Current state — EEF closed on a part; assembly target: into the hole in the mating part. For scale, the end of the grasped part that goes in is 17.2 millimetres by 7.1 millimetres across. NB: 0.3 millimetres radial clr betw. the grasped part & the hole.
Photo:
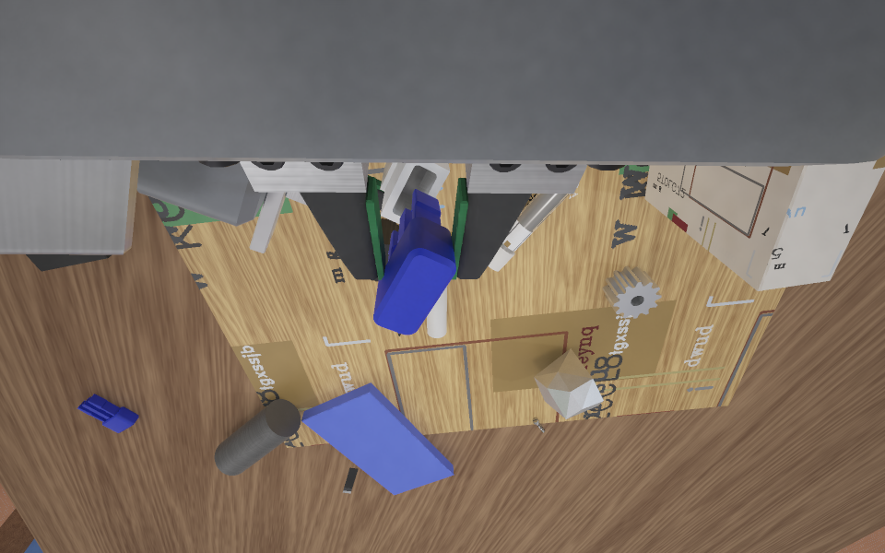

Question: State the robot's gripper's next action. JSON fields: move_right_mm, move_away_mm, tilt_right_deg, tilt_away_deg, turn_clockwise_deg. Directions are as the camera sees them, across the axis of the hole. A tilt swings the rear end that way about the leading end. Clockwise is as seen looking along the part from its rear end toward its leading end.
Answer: {"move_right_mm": -0.1, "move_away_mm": 0.0, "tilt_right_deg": 0, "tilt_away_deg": 0, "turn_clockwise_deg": 0}
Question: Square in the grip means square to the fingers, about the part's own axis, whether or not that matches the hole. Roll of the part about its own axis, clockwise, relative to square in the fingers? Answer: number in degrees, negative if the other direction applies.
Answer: +27
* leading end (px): [414, 217]
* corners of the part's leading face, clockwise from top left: [415, 188], [438, 199], [413, 244], [390, 234]
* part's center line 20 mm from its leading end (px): [413, 254]
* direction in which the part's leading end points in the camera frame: [-0.04, -0.56, 0.83]
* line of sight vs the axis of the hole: 22°
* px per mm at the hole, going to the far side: 3.0
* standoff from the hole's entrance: 0.0170 m
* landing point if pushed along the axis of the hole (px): [414, 194]
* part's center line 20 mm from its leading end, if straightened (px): [413, 254]
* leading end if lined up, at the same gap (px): [413, 217]
